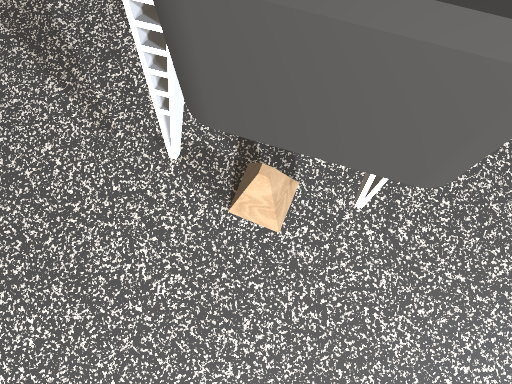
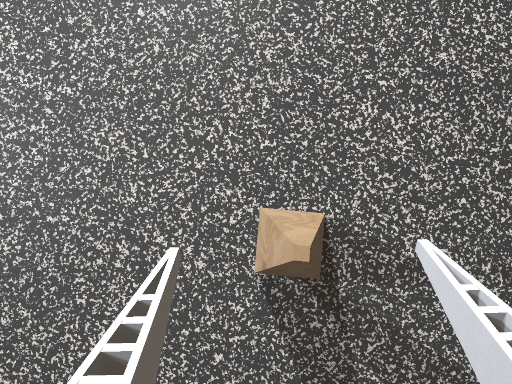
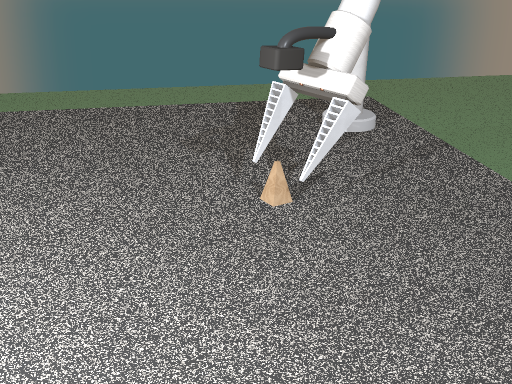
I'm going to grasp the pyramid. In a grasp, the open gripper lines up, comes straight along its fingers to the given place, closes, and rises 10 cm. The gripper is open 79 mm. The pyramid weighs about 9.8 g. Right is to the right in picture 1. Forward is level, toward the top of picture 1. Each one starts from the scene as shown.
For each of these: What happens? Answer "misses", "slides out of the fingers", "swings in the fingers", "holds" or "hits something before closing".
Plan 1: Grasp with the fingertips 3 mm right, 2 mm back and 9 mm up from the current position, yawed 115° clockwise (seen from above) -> slides out of the fingers
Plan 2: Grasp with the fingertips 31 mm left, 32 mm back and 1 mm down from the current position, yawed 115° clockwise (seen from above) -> hits something before closing
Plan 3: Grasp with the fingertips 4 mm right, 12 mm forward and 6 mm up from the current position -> misses
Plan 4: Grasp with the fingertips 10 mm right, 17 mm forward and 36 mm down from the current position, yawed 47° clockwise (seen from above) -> hits something before closing
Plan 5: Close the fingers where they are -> holds
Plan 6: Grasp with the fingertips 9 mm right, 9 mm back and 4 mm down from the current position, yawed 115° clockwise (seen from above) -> misses
